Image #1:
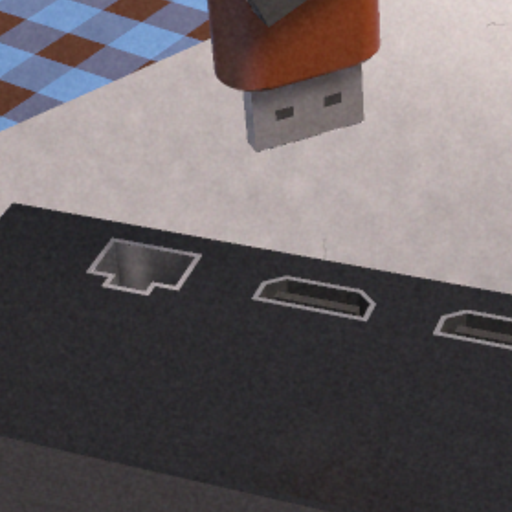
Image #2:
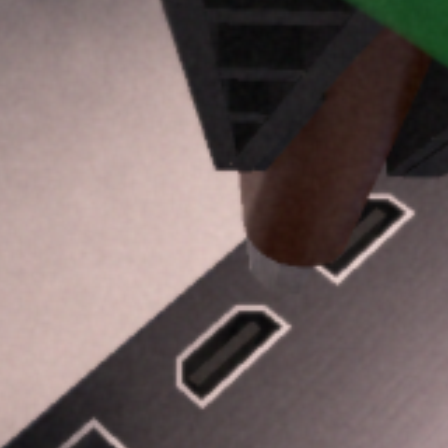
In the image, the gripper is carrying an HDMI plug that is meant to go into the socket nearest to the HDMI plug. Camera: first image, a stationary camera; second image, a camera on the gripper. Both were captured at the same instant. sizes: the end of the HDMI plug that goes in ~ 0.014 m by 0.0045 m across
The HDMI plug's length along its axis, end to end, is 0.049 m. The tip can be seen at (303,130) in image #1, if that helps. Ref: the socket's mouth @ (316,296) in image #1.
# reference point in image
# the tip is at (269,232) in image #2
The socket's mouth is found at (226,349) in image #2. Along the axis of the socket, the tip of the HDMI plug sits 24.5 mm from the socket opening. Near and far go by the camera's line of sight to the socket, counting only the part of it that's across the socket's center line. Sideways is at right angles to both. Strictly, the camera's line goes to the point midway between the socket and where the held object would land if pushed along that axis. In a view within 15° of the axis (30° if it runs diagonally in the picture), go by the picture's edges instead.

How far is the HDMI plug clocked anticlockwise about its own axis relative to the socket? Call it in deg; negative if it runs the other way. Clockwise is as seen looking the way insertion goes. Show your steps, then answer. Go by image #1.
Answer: Across its tip, its midline runs from (249,145) to (356,114)
Matched to the socket, that would run from (248,123) to (358,137)
So it's rolled about 44° anticlockwise
=> 44
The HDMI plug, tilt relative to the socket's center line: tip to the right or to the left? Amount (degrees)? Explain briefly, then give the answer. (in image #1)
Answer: Tip at (303,130)
10 mm back along its center line: (297,54)
If it were straight, that would be at (300,54)
The difference has a component of 2.8 px to the left
At about 8.67 px/mm, that's 2.8 / 8.67 = 0.3 mm
Its rear end leans asin(0.3 / 10) = 2° that way, so its tip points to the right
=> 2° right
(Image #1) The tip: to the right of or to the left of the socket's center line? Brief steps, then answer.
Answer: Tip at (303,130), socket at (316,296)
Gap along the axis ≈ 24.5 mm
Pushed straight in, it lands at (308,294)
Its miss has a component of 7.7 px to the left
Scale that way ≈ 7.76 px/mm
Offset = 7.7 / 7.76 = 1.0 mm
=> left
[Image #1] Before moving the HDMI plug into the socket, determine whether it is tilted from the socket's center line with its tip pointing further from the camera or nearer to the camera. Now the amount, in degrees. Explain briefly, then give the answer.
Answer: If it were straight, the HDMI plug would be seen about 59° from end-on
It's seen about 60° from end-on
Its rear end leans 60 - 59 = 1° further from the camera, so its tip points nearer to the camera
=> 1° nearer
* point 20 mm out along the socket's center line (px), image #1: (312,163)
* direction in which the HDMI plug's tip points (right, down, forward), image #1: [0.08, 0.75, 0.65]
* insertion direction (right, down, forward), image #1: [0.05, 0.74, 0.67]
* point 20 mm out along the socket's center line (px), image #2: (266,251)
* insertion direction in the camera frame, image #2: [-0.01, 0.60, 0.80]
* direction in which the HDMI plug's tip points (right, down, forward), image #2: [0.02, 0.58, 0.81]
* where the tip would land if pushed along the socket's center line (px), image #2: (220,354)
